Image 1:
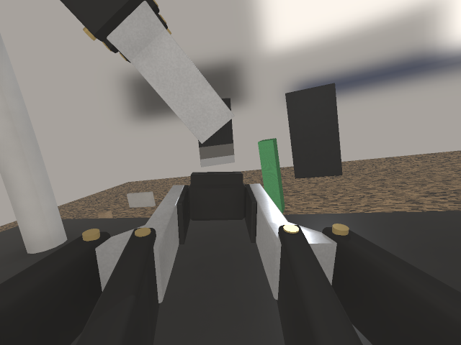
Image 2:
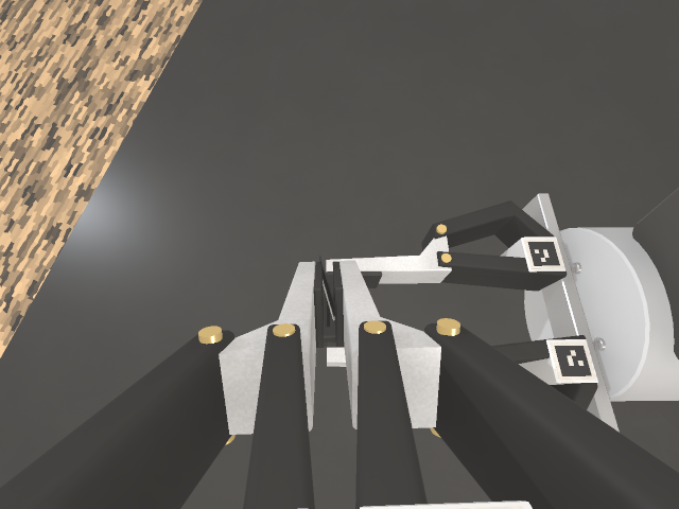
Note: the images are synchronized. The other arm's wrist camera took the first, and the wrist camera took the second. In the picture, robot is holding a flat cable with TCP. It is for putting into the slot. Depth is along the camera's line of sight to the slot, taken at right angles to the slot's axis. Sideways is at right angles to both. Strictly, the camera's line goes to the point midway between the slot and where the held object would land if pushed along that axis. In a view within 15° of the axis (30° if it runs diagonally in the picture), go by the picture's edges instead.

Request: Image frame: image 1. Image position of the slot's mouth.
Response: [216, 173]
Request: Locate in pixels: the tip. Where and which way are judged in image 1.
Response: [218, 164]
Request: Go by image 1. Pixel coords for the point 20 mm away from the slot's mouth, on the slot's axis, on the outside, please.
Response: [216, 133]
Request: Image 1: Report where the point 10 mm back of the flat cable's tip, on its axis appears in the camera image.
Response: [216, 145]
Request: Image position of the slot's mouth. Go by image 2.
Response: [327, 304]
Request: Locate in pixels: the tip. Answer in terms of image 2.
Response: [328, 299]
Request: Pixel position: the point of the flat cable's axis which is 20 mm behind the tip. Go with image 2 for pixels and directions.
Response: [327, 288]
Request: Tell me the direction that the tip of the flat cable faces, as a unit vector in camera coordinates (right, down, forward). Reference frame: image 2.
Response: [0.01, 0.32, 0.95]
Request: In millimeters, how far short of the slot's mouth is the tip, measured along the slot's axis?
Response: 4.4 mm
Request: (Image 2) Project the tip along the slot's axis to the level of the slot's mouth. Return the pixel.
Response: [329, 302]
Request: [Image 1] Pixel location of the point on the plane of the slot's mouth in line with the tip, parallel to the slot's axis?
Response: [218, 173]
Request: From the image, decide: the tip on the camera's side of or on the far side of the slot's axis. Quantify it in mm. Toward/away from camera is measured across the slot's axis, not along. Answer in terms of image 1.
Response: 0.6 mm to the camera's side
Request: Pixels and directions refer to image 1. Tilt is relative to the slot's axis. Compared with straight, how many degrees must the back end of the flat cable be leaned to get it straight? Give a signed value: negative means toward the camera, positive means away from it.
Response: +6°
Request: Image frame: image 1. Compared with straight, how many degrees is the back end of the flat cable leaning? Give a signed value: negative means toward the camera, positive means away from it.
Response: -6°
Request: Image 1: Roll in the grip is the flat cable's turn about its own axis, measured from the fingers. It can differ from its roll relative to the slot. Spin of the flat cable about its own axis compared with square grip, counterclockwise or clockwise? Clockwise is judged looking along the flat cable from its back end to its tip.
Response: Counterclockwise
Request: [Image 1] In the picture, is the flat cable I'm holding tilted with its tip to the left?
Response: No
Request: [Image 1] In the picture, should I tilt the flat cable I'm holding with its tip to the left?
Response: Yes
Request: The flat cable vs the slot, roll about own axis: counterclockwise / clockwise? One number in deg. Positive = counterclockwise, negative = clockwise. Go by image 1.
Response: 15
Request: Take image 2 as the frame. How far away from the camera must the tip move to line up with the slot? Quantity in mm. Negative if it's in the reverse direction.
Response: -0.5
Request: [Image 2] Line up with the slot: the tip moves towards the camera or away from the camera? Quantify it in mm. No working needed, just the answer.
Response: 0.5 mm towards
